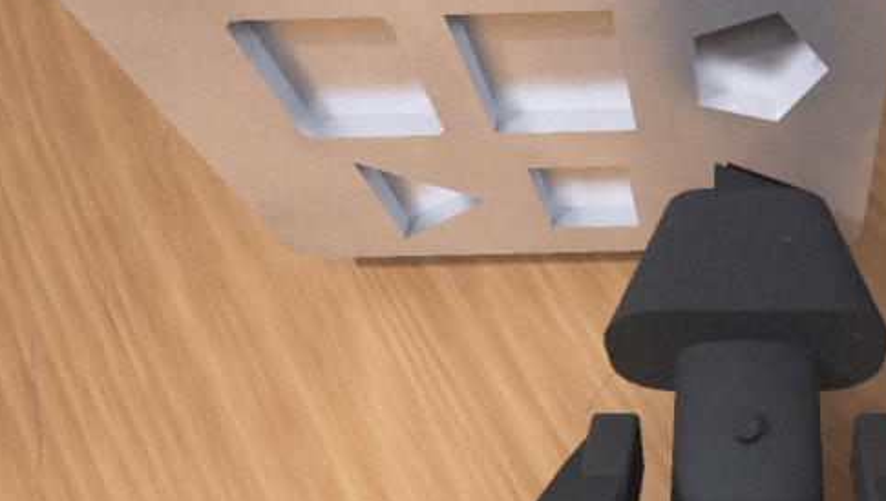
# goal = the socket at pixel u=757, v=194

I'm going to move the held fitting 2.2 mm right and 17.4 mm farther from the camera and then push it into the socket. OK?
Yes. It's already straight, so go ahead.
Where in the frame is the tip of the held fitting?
(747, 196)
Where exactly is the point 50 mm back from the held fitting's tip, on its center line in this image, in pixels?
(747, 421)
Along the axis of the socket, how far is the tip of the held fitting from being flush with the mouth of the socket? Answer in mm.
14.3 mm
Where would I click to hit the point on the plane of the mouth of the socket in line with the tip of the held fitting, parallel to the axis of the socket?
(746, 141)
